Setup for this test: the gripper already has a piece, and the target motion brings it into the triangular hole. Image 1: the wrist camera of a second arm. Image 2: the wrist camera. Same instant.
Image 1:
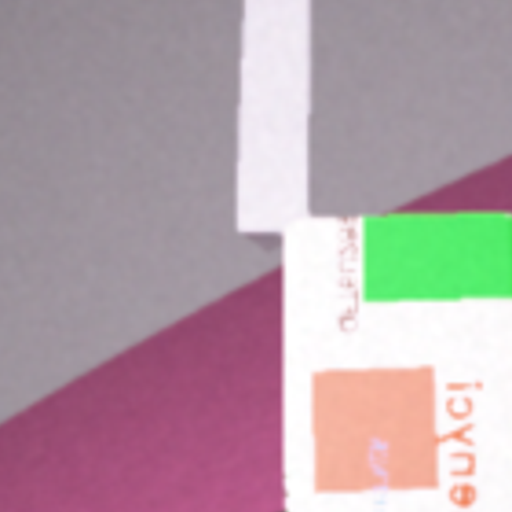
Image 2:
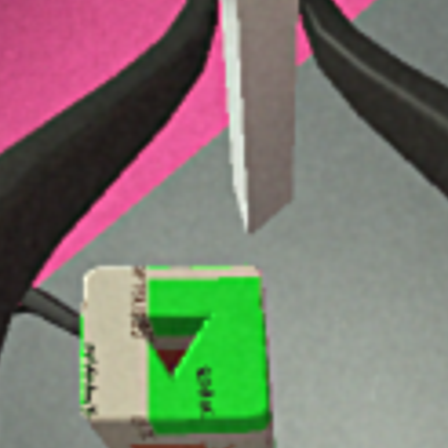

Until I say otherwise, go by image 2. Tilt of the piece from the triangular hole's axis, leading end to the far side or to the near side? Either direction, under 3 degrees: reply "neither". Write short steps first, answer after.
Leading end at (258, 208)
50 mm back along its center line: (253, 42)
If it were straight, that would be at (248, 46)
The difference has a component of 3.5 px to the far side
At about 5.74 px/mm, that's 3.5 / 5.74 = 0.6 mm
Its back end leans asin(0.6 / 50) = 1° that way, so its leading end points to the near side
So: neither
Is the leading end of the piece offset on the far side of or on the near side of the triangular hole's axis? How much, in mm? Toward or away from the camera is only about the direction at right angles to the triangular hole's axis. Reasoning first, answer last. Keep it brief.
Image 2: leading end at (258, 208), triangular hole at (171, 335)
Image 1: leading end at (271, 239), triangular hole at (398, 261)
Let g be the gap along the axis, d the offset away from image 2's camera, and s the offset to the right in image 2
s ≈ 19.8 mm
In image 2 it looks 17.4 mm out along the axis: 0.35 g + 0.93 d - 0.14 s = 17.4
In image 1 it looks 4.3 mm out along the axis: 0.94 g + 0.05 d - 0.34 s = 4.3
Solving: g = 10.8 mm, d = 17.6 mm
So: far side, 17.6 mm
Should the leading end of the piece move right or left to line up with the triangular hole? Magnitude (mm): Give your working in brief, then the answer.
Leading end at (258, 208), triangular hole at (171, 335)
Gap along the axis ≈ 10.8 mm
Pushed straight in, it lands at (260, 233)
Its miss has a component of 105.7 px right
Scale that way ≈ 5.35 px/mm
Offset = 105.7 / 5.35 = 19.8 mm
So: left, 19.8 mm
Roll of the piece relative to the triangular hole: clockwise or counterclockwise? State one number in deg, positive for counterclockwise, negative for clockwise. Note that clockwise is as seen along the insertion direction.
-18
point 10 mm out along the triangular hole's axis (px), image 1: (397, 195)
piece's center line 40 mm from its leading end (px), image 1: (274, 31)
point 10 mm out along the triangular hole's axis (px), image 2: (164, 316)
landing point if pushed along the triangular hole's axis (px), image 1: (270, 304)
